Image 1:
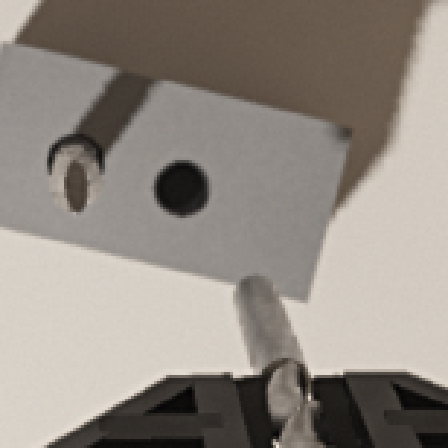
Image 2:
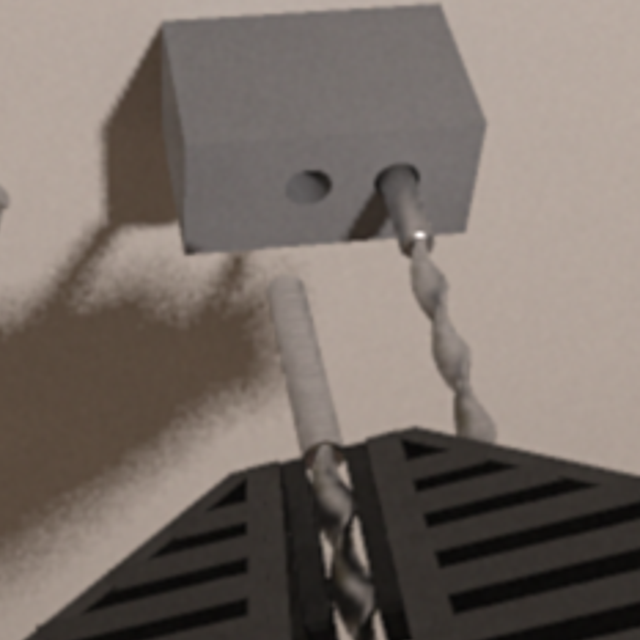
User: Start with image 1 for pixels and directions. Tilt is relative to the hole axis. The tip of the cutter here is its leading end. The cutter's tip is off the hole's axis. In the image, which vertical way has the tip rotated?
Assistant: Up
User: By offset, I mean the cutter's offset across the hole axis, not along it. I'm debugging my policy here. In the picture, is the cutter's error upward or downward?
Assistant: Downward
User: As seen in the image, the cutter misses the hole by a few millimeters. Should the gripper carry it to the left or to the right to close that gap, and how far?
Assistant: To the left, 5 mm
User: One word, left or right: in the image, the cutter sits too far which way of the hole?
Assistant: right
